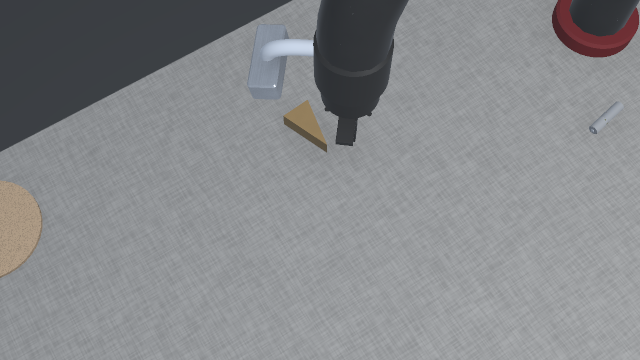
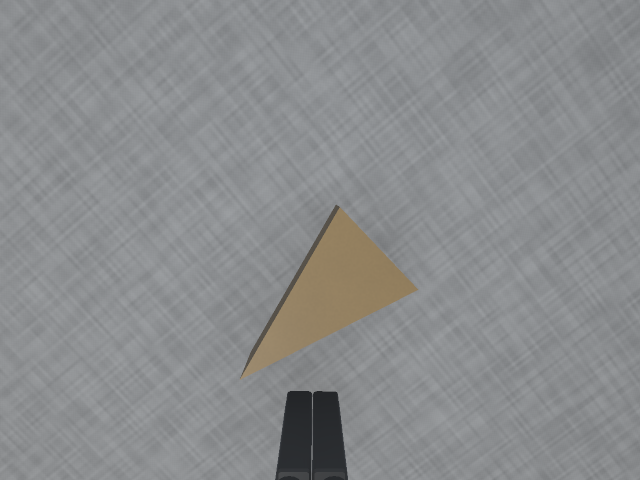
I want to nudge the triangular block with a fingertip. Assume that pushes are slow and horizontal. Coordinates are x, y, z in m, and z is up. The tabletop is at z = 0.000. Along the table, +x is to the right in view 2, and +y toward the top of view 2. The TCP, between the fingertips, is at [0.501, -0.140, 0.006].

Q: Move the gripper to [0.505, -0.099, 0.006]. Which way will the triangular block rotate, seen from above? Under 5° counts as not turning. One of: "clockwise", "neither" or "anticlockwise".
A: clockwise
